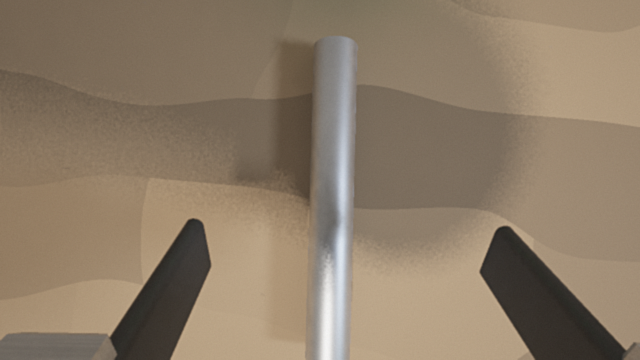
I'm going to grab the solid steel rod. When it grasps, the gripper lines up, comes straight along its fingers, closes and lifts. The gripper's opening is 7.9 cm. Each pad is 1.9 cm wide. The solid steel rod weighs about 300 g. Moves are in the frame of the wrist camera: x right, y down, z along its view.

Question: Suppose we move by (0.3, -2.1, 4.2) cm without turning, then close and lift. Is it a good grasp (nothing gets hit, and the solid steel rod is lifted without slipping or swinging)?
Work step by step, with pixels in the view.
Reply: Open fingertips: (253, 173) and (436, 178)
Their height above the table: 1.2 cm
Way in: clear.
The fingers overlap it by 1.4 cm from their tips.
Width at the pads: 1.9 cm
Once gripped, the pads press on it head-on.
Weight: about 300 g
Center of mass: (331, 199)
The pads can hold that.
Answer: Yes.

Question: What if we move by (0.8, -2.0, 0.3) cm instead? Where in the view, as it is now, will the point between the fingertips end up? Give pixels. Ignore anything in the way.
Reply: (375, 175)

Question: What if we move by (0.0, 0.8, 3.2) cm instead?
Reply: (340, 248)
